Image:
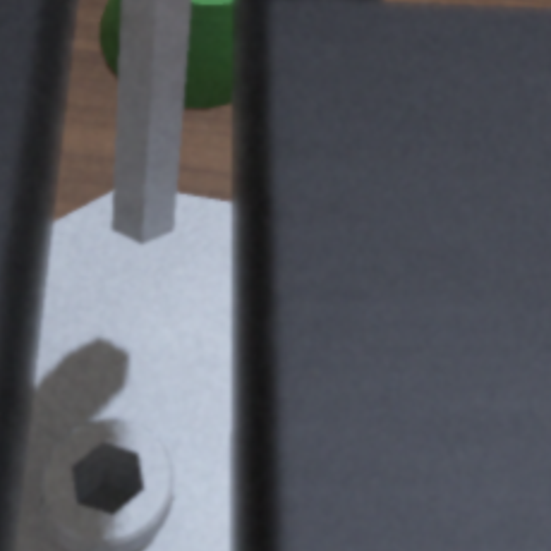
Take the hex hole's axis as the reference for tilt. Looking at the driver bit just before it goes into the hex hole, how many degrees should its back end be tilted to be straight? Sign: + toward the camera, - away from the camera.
+6°
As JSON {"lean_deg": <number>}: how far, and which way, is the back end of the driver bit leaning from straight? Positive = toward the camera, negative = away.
{"lean_deg": -6}
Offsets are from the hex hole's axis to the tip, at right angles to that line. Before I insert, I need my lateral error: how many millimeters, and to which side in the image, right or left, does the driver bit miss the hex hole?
2.8 mm, right
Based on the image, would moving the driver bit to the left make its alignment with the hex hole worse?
No
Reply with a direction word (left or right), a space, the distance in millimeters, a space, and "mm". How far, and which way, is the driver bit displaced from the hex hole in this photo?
right 2.8 mm
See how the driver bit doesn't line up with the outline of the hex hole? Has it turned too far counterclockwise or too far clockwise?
clockwise
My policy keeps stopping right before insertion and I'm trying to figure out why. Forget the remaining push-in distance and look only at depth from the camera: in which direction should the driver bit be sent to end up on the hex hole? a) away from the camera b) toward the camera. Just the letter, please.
b
